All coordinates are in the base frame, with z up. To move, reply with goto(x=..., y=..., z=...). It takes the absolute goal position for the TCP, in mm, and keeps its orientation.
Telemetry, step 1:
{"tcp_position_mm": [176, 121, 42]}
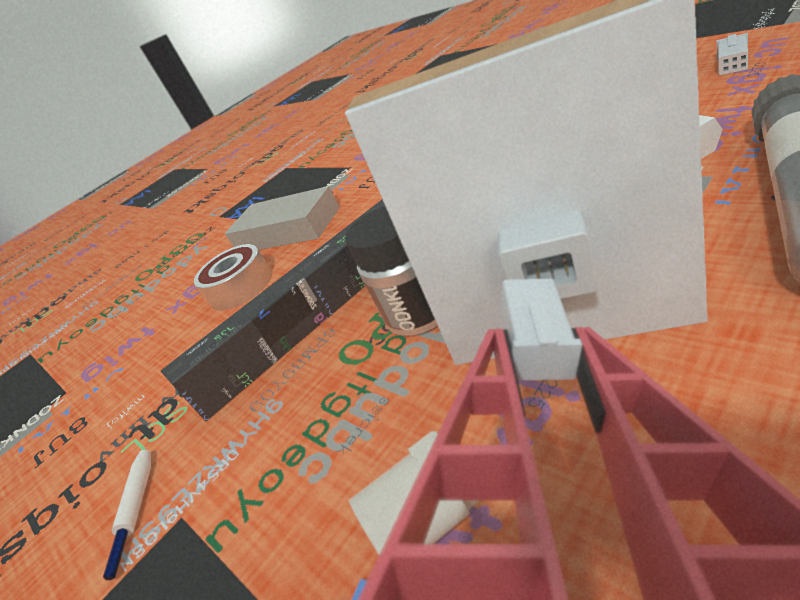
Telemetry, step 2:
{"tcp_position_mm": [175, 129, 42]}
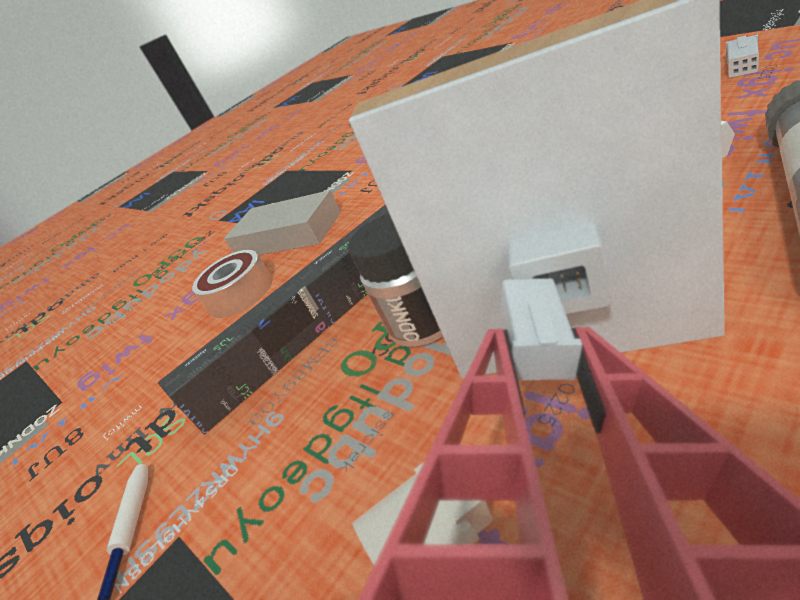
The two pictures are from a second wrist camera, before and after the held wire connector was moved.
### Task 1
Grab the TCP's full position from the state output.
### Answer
[175, 129, 42]

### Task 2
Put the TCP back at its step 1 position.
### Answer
goto(x=176, y=121, z=42)

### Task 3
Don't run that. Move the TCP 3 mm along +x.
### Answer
goto(x=178, y=129, z=42)
